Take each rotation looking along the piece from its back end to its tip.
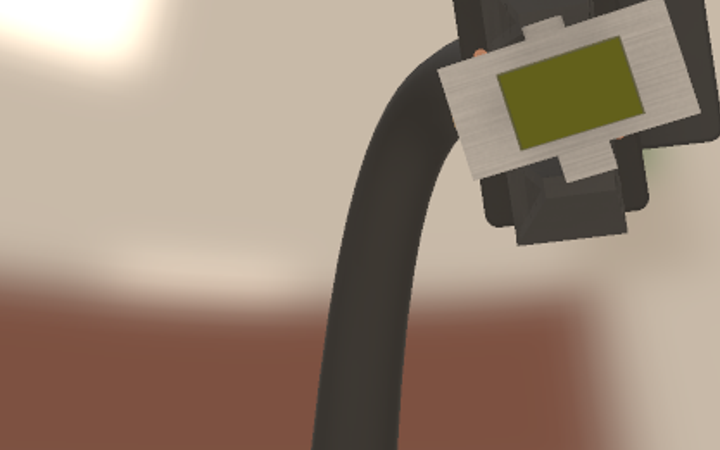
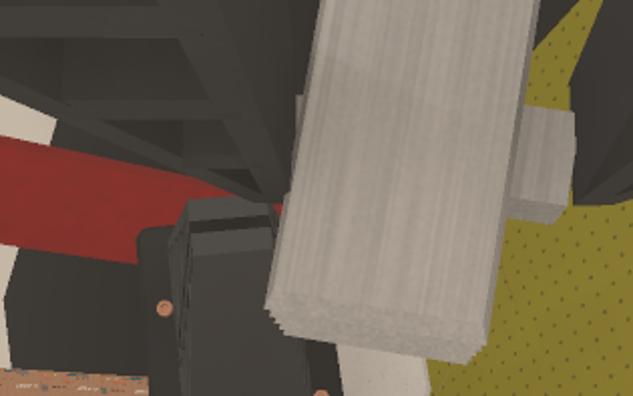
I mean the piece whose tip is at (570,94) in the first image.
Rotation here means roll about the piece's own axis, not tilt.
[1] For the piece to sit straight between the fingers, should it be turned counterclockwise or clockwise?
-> counterclockwise
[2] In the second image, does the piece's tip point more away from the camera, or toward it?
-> away
